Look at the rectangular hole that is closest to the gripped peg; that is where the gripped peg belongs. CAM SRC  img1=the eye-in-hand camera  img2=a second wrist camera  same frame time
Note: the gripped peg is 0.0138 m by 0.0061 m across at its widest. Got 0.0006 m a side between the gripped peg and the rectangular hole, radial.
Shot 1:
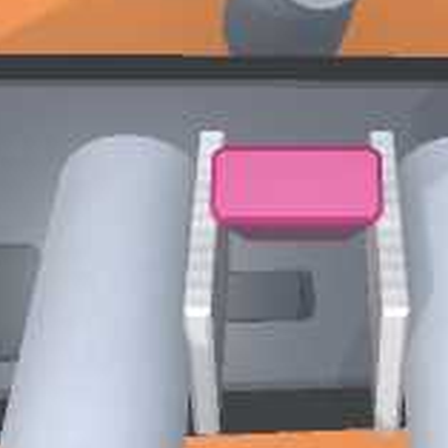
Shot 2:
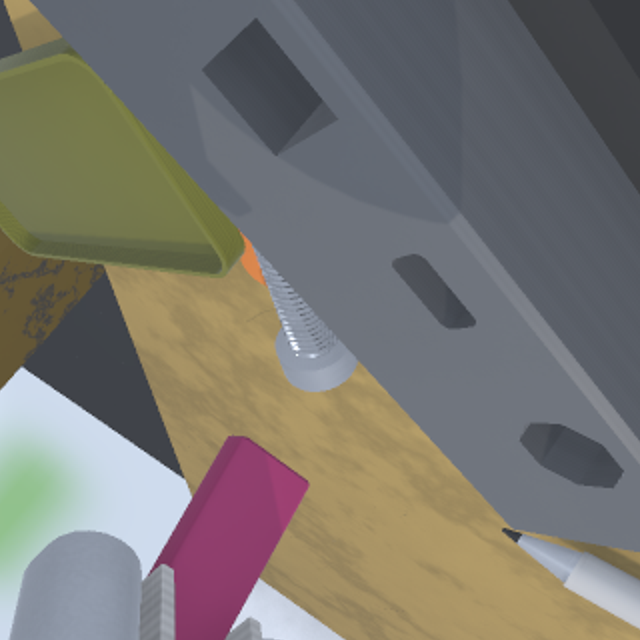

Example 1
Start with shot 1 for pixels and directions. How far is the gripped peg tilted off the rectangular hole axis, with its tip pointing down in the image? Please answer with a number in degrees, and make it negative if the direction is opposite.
0
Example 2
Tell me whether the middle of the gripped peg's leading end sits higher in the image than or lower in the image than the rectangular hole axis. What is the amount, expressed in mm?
10 mm higher
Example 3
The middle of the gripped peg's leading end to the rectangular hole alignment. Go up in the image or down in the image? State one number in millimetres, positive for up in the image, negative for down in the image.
-10
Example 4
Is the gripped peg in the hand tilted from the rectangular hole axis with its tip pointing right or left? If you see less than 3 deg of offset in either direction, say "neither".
right
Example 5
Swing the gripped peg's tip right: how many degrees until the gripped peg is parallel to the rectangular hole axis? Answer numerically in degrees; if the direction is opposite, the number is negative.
-8
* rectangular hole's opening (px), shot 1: [264, 295]
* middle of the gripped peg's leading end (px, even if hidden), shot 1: [296, 215]
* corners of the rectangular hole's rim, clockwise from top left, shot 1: [214, 271], [314, 269], [315, 320], [214, 323]
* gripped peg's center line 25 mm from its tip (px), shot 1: [296, 203]
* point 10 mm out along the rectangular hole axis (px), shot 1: [273, 296]
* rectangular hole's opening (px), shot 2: [433, 293]
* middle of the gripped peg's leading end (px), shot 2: [270, 458]
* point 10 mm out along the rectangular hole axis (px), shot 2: [396, 343]
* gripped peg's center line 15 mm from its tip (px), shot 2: [221, 545]
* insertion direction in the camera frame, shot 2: [0.61, -0.76, 0.22]
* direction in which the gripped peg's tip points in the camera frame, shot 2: [0.50, -0.85, 0.17]
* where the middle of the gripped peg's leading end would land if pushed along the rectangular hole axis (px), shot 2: [390, 300]
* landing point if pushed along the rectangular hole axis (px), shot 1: [265, 227]
